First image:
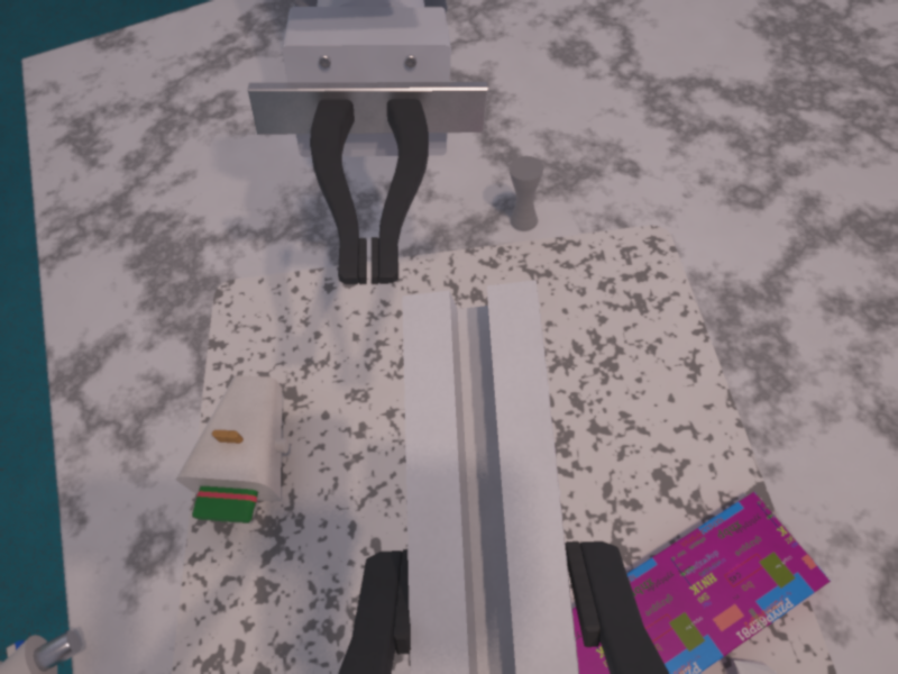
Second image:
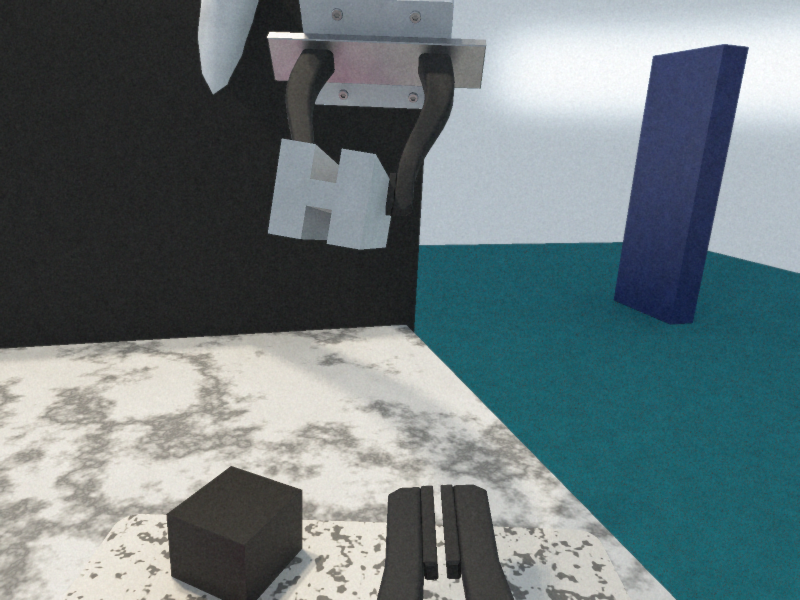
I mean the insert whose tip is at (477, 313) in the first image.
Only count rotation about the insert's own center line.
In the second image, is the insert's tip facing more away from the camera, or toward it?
Toward

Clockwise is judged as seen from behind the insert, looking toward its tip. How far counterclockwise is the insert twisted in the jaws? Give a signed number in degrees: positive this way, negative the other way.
7

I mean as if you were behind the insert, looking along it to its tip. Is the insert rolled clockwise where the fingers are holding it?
No

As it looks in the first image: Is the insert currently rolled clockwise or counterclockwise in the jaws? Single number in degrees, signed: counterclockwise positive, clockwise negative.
7
